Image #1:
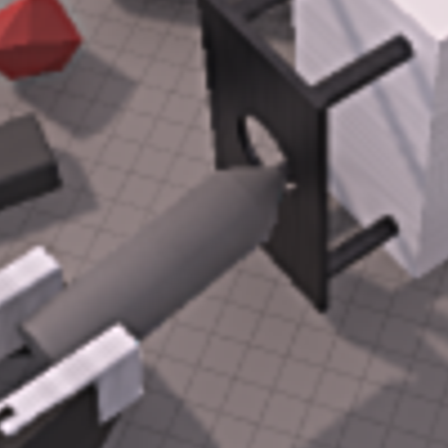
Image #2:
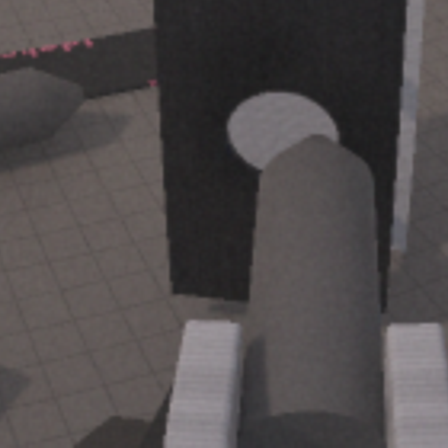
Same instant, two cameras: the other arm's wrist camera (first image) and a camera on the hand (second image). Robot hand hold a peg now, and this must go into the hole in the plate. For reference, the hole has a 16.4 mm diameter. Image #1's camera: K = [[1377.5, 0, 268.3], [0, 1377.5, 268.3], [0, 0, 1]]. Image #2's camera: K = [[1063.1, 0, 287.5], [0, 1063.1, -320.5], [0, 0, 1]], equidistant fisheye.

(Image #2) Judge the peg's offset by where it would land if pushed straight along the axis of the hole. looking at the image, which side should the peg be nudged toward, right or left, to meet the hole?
left

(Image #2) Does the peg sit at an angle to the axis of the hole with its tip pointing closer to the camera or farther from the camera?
Closer

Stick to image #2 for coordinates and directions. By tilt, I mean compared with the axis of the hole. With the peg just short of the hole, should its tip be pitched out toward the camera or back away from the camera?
Back away from the camera

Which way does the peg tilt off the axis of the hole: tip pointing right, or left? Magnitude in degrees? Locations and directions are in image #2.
Left, 6°
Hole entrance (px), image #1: (264, 156)
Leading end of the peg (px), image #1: (279, 174)
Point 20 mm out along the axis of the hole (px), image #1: (175, 210)
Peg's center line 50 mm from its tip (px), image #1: (67, 342)
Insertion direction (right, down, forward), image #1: [0.80, -0.51, 0.30]
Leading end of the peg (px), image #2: (317, 144)
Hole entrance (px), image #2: (281, 140)
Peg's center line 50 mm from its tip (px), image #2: (312, 417)
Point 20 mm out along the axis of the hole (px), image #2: (261, 225)
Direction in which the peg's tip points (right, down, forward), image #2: [0.03, -0.25, 0.97]
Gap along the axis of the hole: 0.000 m
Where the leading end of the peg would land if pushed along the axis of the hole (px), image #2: (317, 142)
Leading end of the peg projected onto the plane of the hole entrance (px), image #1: (280, 173)
